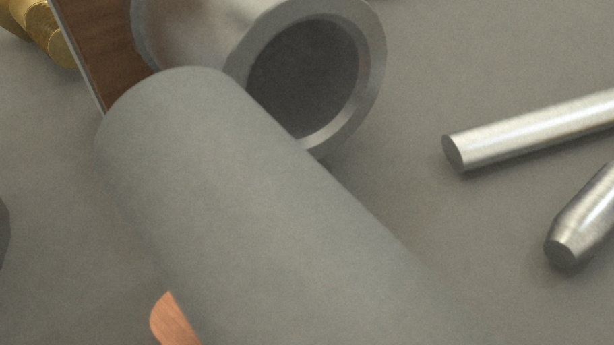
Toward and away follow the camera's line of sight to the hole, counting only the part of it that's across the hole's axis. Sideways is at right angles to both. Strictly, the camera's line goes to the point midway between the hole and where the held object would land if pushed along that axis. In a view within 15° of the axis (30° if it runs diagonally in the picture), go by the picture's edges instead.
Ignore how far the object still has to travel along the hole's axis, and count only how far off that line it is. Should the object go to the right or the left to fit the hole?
It should go to the right.

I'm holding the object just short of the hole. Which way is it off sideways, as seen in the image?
Left.

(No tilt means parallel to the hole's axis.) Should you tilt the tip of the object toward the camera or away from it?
away

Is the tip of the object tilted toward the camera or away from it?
toward

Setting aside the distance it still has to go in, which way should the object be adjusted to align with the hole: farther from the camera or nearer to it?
Farther
